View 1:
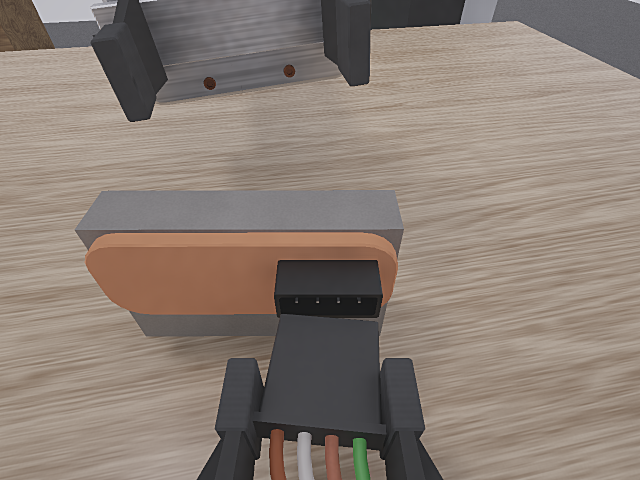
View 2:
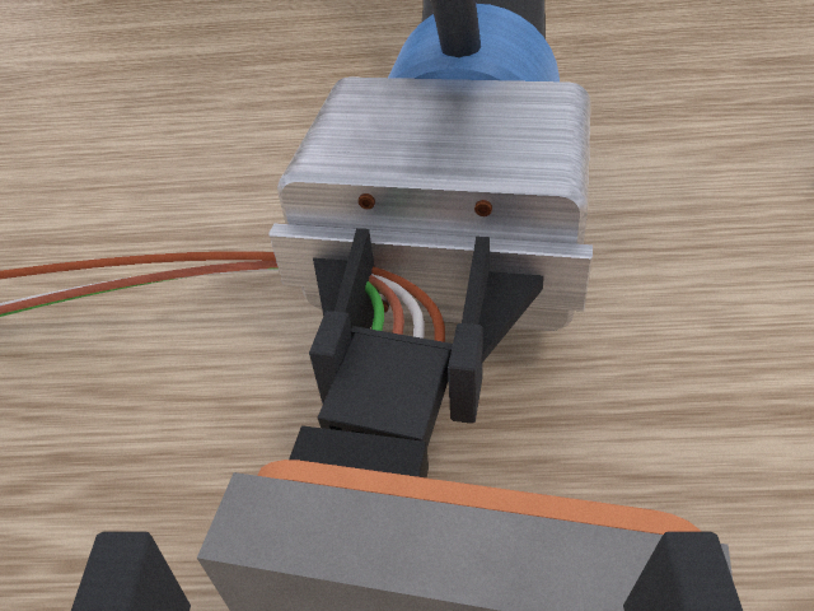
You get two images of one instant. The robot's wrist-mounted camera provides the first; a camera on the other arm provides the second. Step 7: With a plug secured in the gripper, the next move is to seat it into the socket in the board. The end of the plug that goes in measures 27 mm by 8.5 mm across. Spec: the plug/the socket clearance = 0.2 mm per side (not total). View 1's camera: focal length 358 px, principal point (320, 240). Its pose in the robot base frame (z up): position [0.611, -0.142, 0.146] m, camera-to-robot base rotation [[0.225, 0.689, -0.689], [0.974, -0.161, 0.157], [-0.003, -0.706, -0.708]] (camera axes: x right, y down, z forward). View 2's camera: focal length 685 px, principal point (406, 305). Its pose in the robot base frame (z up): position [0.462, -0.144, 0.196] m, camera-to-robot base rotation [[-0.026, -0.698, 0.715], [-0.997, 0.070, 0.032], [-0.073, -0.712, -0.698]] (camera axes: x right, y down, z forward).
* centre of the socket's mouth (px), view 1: (328, 306)
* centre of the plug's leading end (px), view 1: (328, 326)
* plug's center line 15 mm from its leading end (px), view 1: (323, 376)
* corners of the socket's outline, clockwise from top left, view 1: (278, 297), (378, 297), (374, 315), (281, 315)
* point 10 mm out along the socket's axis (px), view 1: (328, 338)
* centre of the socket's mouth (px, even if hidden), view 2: (365, 447)
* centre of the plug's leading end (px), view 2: (370, 437)
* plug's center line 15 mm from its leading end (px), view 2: (389, 387)
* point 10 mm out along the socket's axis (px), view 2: (374, 413)
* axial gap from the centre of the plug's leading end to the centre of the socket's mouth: 0.005 m
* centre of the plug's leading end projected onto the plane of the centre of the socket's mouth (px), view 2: (365, 453)
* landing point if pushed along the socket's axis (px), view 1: (328, 311)
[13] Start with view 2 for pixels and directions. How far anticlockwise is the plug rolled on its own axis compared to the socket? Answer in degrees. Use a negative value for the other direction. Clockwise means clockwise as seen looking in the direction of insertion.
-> 0
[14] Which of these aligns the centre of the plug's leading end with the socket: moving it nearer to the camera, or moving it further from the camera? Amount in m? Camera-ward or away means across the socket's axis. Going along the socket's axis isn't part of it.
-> 0.003 m nearer
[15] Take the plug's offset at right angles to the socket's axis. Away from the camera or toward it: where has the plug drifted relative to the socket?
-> Away from it
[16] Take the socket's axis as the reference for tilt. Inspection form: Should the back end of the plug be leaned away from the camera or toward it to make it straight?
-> The back end should be leaned 6° away from the camera.
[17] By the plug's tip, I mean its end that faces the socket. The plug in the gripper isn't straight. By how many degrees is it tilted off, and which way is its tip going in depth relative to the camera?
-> 6°, tip away from the camera
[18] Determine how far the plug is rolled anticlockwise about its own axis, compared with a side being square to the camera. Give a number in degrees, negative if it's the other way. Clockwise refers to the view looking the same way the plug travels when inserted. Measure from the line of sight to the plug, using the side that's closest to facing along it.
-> -18
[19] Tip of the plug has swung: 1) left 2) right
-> 1
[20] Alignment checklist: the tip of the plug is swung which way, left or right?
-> left
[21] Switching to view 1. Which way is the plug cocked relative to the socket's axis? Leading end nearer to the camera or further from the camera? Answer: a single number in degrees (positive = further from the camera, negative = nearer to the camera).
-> +5
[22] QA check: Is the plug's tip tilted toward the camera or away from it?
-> The tip is tilted 5° away from the camera.
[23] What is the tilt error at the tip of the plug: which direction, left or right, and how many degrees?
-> Right, 5°
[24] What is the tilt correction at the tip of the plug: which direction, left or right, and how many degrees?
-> Left, 5°
